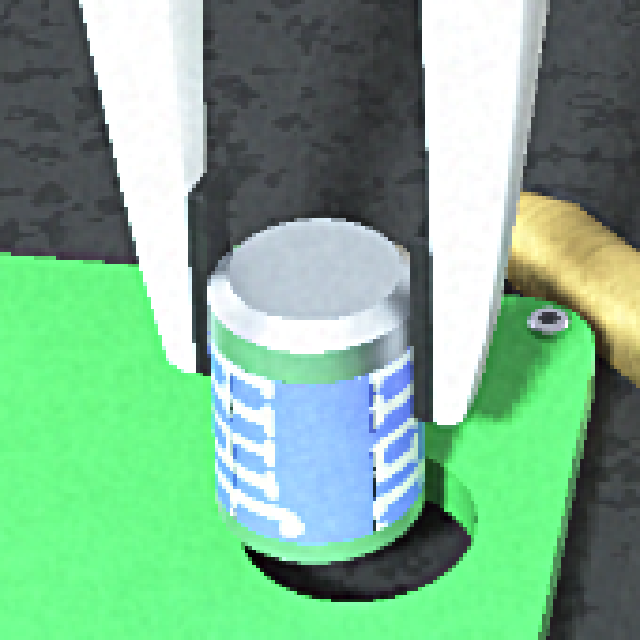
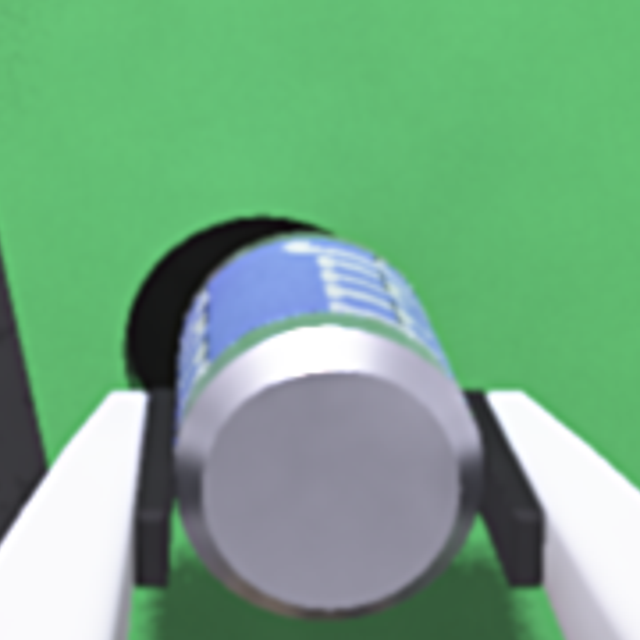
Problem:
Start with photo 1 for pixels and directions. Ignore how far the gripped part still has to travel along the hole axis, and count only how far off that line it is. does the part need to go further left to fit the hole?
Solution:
no
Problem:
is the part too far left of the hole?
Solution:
yes
